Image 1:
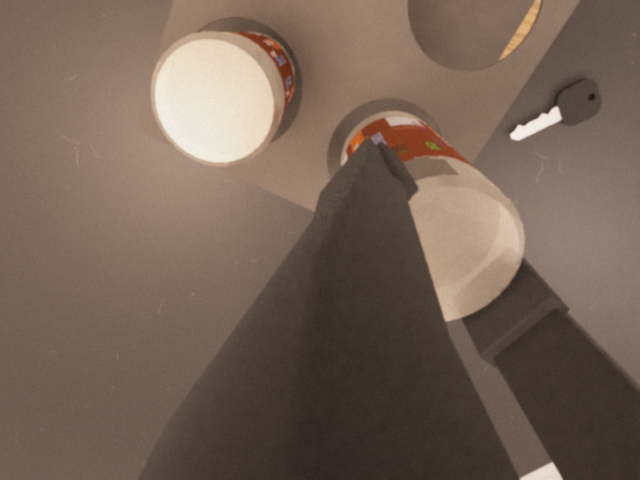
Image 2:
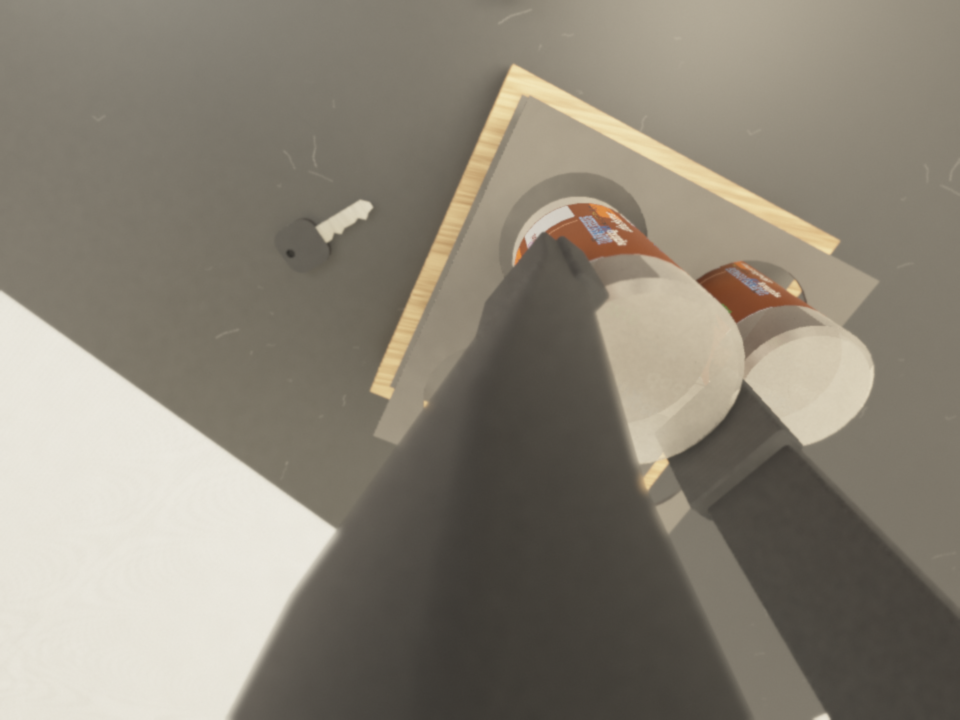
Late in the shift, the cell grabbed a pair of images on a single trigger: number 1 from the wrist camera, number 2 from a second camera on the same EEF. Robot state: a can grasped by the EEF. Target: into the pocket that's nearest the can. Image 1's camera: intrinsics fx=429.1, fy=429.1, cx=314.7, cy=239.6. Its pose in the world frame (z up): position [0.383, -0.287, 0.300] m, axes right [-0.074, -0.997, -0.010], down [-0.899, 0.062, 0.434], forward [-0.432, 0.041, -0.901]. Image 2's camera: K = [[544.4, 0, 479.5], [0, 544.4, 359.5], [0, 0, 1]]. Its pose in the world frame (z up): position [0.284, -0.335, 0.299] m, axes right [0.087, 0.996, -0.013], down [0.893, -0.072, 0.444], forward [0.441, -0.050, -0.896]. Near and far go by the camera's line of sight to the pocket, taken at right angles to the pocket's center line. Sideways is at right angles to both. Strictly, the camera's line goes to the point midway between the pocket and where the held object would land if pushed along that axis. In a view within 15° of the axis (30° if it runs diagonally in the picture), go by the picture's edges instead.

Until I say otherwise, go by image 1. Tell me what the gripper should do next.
It's lined up and straight, so slide it straight in.
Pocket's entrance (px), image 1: (385, 158)
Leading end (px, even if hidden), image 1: (388, 159)
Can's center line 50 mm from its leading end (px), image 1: (412, 203)
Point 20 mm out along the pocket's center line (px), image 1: (392, 172)
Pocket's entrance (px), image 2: (572, 249)
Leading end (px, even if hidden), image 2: (572, 257)
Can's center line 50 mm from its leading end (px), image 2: (602, 314)
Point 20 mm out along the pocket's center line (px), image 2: (582, 267)
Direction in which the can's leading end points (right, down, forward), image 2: [0.01, -0.44, 0.90]
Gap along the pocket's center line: 5.3 mm
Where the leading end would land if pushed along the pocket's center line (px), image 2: (570, 253)
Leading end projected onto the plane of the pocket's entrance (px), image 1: (386, 155)

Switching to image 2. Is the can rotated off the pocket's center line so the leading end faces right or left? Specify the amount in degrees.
0°

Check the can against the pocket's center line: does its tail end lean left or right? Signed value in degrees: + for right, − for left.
0
